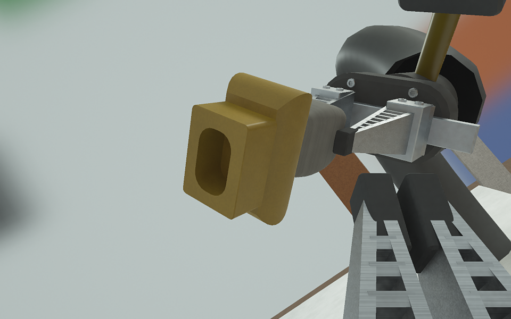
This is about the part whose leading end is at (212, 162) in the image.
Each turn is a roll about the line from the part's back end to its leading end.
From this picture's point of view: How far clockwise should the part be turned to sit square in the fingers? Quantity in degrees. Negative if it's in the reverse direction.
-6
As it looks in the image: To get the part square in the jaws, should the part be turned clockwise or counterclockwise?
counterclockwise
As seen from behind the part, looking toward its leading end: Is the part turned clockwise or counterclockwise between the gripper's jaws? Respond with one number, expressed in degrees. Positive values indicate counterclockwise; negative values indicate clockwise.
+6
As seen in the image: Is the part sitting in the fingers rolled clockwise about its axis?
yes
